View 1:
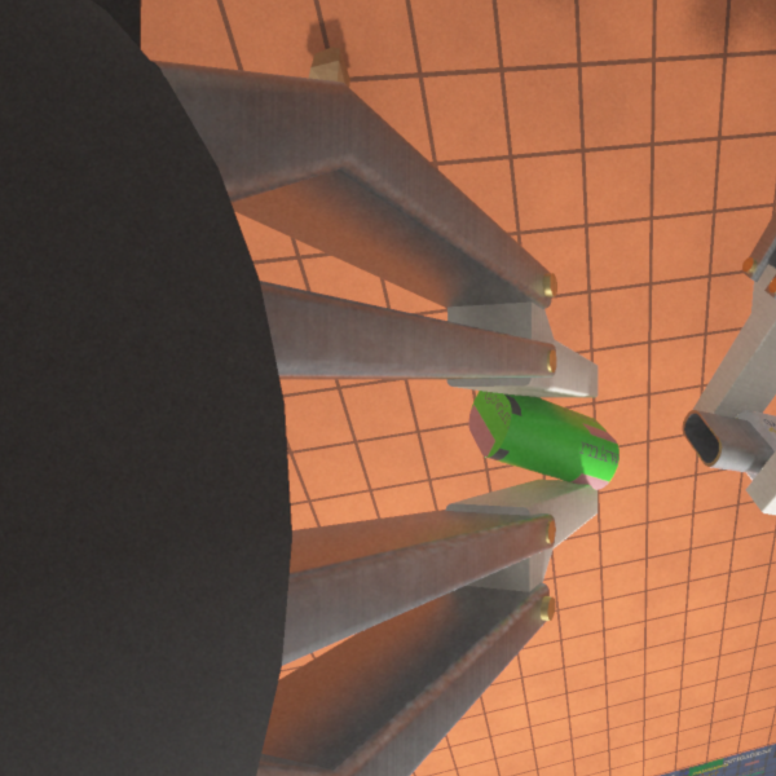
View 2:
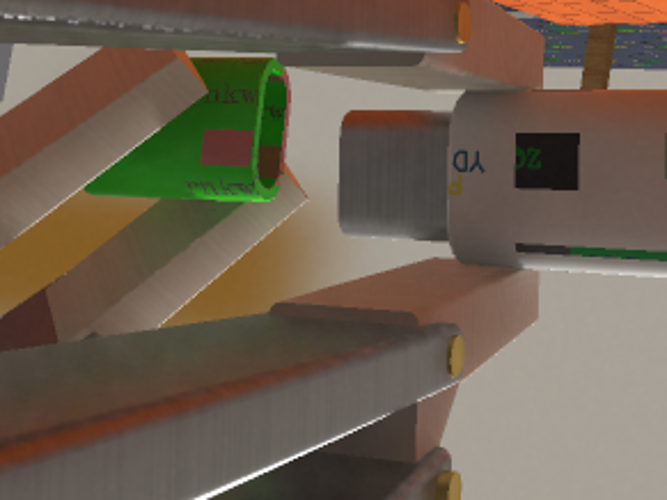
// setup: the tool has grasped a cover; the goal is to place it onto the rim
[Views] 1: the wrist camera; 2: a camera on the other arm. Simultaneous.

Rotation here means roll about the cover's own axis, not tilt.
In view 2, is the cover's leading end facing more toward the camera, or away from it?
toward
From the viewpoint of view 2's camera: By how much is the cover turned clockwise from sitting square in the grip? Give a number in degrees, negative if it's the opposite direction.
-26.6
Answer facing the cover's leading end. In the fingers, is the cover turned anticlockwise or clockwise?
anticlockwise
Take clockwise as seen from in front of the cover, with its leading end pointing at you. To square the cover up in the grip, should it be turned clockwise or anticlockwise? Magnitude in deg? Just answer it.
26.6° clockwise
